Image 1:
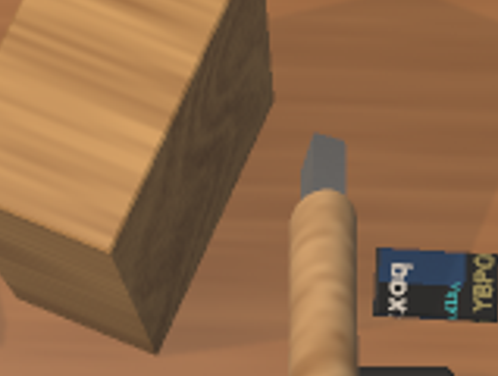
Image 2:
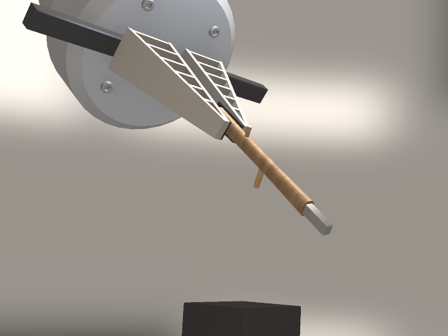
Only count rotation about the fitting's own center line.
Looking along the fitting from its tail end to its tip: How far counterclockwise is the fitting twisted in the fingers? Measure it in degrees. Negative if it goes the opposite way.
-16.8

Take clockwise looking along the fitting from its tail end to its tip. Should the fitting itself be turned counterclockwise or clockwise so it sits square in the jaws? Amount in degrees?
16.8° counterclockwise

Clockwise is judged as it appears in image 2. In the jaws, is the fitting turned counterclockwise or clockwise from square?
Counterclockwise

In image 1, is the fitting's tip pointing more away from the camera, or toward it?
Away
